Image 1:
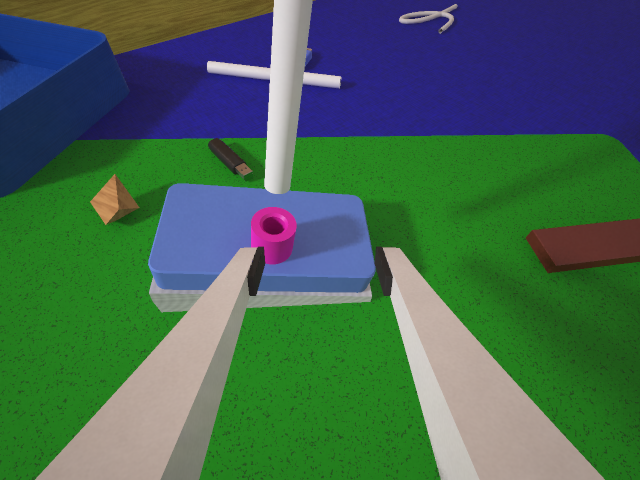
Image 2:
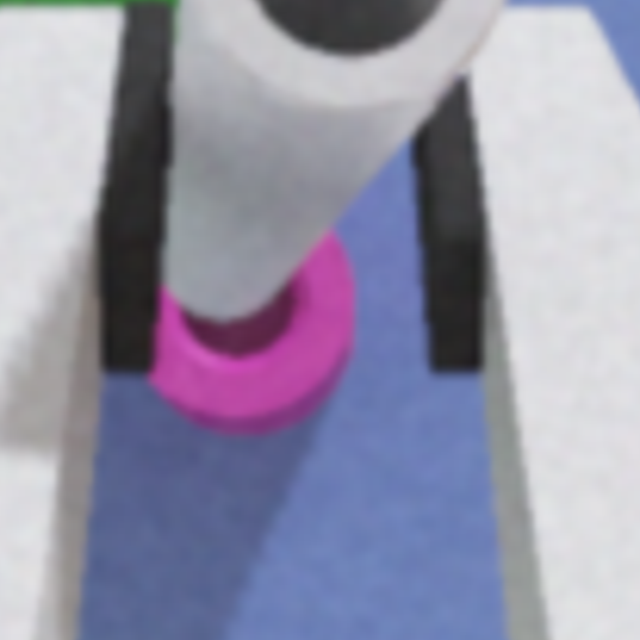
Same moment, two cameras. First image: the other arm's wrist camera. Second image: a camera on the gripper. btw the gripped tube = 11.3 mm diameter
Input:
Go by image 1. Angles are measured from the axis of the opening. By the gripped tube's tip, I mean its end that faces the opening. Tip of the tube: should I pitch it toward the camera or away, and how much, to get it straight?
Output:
Away, 7°
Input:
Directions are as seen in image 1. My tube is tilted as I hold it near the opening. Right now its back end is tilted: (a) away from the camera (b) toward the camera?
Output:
a
